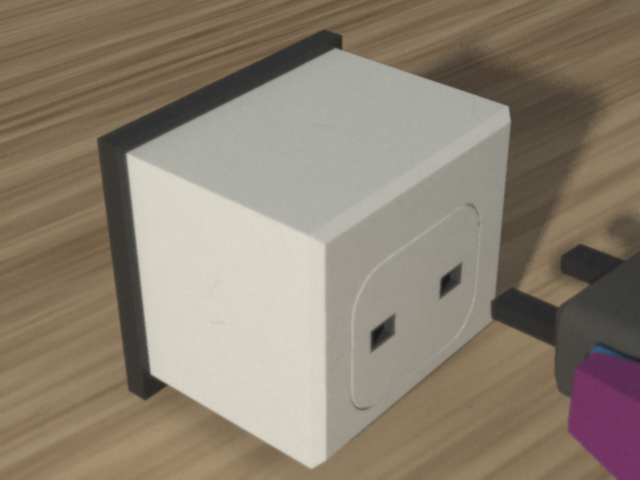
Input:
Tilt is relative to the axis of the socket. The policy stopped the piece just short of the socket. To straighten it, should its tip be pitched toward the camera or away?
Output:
Its tip should be pitched toward the camera.
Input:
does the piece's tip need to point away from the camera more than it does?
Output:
no
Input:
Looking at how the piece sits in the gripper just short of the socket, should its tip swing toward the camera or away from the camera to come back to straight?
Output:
Its tip should swing 8° toward the camera.
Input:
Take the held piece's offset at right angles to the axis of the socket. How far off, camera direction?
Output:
16.7 mm too far from the camera.
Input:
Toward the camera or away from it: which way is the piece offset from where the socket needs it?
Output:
Away
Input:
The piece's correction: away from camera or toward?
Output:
Toward the camera.
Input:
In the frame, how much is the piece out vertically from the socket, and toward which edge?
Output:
14.1 mm, toward the top edge
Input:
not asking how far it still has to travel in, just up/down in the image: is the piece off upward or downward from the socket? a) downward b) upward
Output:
b
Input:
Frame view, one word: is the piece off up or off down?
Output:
up
